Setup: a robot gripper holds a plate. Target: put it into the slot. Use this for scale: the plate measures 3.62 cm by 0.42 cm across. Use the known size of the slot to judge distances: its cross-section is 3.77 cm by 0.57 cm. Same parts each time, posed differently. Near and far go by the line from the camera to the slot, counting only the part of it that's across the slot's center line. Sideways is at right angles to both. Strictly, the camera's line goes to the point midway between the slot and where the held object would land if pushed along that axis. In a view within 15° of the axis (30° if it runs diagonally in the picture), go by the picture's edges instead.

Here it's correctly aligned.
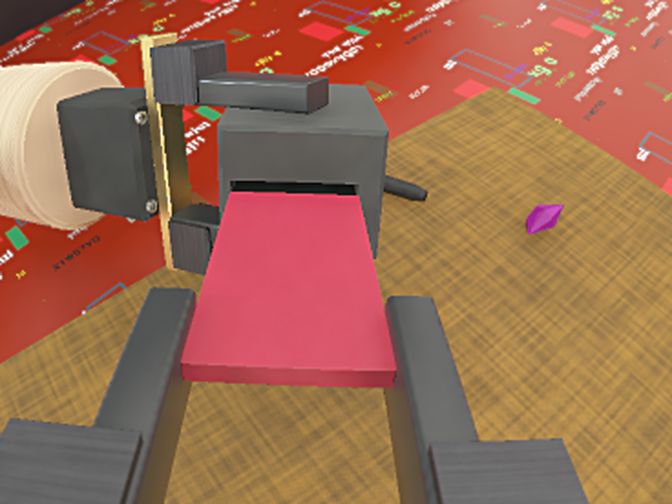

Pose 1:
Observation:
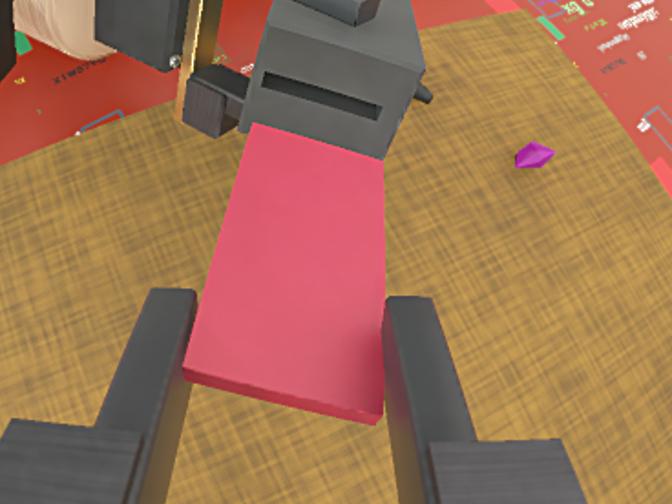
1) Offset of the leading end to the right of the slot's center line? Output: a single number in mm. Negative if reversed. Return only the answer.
0.2
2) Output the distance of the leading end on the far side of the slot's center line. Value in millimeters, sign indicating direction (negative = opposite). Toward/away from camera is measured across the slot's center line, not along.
-0.3
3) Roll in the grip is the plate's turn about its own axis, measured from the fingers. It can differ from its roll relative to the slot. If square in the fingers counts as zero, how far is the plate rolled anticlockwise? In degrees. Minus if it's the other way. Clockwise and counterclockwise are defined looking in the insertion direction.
-14
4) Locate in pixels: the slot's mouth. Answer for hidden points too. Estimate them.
x=322, y=96
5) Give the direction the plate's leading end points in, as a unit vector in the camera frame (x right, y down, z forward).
[0.13, -0.73, 0.67]
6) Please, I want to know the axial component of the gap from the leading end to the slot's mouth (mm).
28.6 mm

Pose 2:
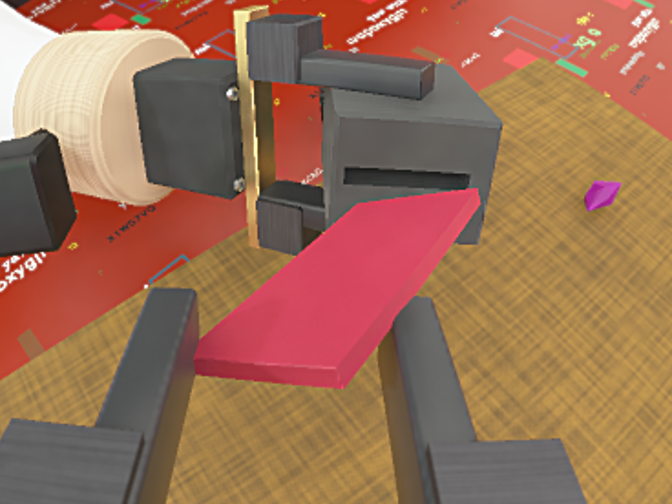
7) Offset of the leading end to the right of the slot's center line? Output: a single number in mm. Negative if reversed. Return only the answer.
0.0
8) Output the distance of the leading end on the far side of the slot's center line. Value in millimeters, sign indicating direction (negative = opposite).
0.1
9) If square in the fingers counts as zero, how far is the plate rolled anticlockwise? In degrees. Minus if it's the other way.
25
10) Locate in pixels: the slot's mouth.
x=407, y=178
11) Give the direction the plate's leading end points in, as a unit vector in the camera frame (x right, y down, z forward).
[0.55, -0.48, 0.68]
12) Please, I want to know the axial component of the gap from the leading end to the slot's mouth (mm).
14.9 mm

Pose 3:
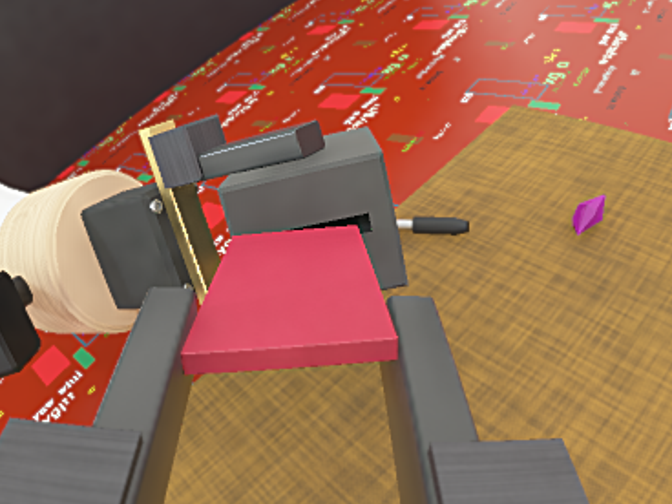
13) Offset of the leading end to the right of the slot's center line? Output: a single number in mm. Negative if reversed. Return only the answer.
-3.3
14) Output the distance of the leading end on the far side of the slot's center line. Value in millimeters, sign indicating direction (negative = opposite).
0.8
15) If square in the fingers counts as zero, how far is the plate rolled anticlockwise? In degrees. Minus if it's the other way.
7
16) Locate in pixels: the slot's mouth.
x=307, y=235
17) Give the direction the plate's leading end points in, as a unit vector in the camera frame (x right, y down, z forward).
[0.06, -0.33, 0.94]
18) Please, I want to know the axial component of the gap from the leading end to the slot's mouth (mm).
1.0 mm

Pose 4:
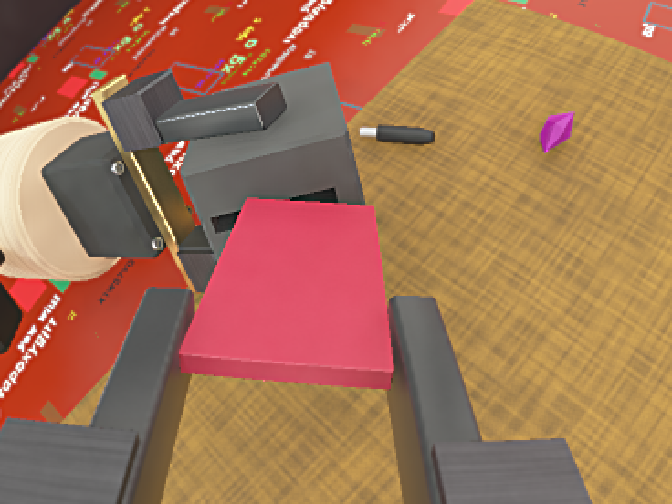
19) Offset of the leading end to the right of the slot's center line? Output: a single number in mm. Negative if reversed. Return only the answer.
10.4
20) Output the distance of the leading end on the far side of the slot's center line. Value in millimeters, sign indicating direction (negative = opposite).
-2.4
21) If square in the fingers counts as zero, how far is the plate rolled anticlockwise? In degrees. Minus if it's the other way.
0
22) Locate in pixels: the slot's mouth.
x=273, y=210
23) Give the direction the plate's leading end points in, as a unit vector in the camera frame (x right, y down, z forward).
[0.12, -0.47, 0.87]
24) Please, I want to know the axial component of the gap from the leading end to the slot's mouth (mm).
3.4 mm

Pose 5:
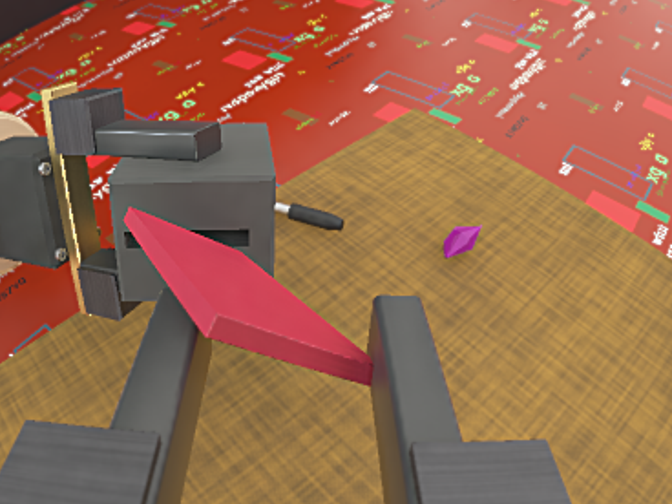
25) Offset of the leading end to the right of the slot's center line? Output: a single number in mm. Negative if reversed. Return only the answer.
-1.0
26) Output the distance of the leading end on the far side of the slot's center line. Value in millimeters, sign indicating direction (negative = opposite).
-4.2
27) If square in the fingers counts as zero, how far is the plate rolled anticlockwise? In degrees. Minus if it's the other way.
-27
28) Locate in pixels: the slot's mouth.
x=186, y=239
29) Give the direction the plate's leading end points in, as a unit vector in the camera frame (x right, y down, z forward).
[-0.40, -0.33, 0.86]
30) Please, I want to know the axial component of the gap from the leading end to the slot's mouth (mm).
7.5 mm
